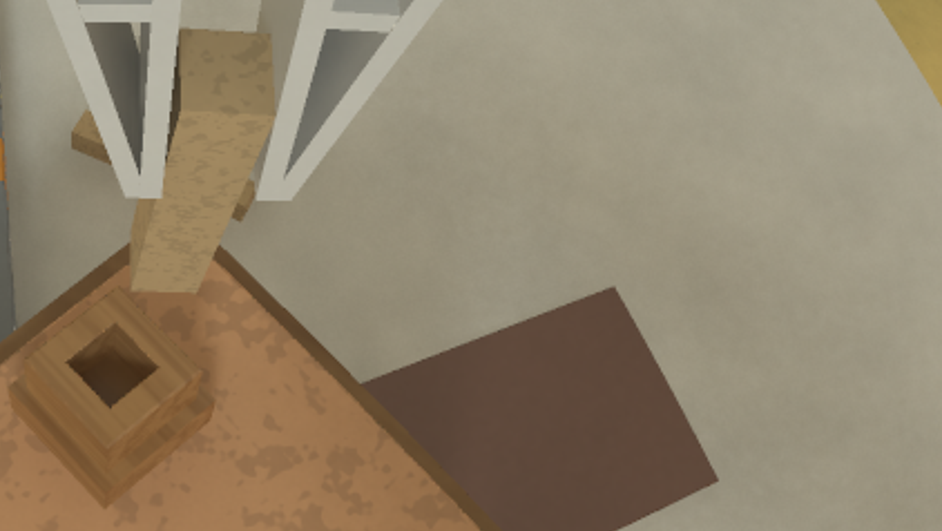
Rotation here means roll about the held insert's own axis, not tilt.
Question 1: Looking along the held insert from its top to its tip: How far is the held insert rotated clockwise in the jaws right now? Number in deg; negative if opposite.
0.3

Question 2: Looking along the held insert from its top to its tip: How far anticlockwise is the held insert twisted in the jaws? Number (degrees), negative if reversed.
-0.3
